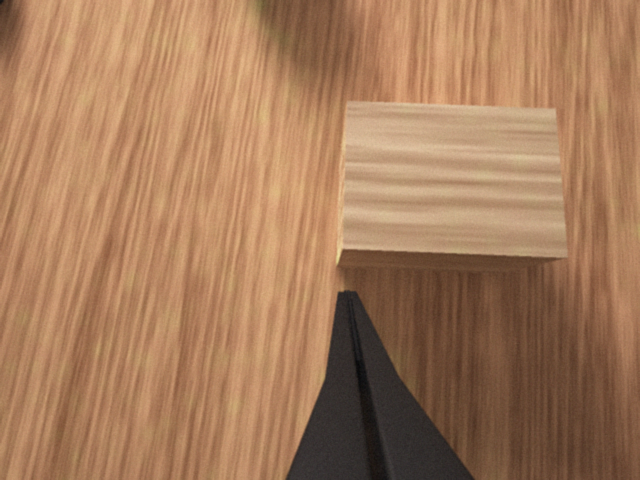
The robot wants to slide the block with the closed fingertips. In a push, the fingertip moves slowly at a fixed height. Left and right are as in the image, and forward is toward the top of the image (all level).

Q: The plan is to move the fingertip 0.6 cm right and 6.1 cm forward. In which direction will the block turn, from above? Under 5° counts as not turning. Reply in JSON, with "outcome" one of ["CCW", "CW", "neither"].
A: {"outcome": "CW"}

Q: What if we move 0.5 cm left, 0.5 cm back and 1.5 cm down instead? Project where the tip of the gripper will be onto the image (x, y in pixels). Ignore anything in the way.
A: (333, 318)

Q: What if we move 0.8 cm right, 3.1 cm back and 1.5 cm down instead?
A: (364, 387)

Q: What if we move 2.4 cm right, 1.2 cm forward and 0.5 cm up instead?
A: (412, 273)

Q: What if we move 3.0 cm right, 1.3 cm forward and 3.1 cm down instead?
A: (406, 280)
